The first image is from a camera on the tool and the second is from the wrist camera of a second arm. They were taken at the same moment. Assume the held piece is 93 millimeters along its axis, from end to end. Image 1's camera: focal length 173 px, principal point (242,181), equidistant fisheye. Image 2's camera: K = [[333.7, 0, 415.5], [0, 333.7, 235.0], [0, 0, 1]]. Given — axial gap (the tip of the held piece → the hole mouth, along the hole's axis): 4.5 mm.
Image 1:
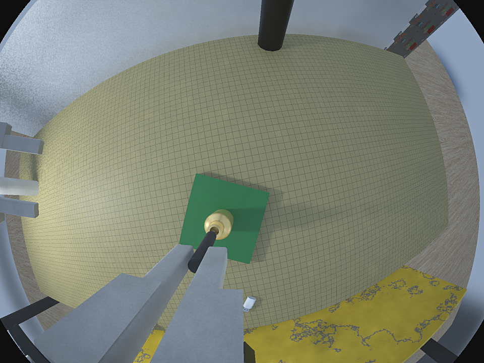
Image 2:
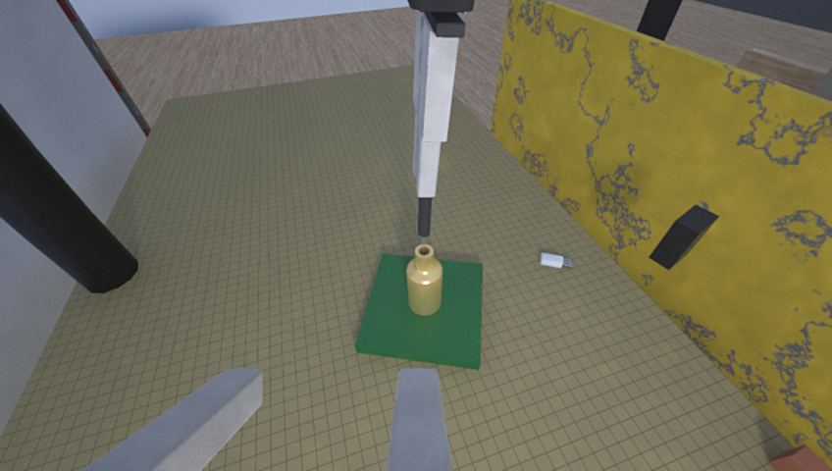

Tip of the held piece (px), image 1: (213,231)
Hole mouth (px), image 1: (214,231)
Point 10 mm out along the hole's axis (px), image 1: (212,233)
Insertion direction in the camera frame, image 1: [0.00, 0.07, 1.00]
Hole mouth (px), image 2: (424,251)
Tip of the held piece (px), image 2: (423,248)
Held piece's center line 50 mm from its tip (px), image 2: (425,206)
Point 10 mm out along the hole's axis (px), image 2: (424,243)
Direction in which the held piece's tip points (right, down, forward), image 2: [-0.01, 0.72, 0.69]
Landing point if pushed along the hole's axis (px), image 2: (423,251)
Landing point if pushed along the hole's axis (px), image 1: (214,230)
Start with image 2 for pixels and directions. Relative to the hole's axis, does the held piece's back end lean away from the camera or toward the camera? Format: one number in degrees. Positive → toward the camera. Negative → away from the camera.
-2
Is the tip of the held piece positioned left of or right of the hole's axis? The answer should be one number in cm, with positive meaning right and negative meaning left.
-0.1
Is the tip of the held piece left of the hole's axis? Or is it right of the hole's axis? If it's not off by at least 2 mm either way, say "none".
none
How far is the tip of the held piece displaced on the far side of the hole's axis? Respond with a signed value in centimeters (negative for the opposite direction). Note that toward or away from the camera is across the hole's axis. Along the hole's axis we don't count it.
0.0
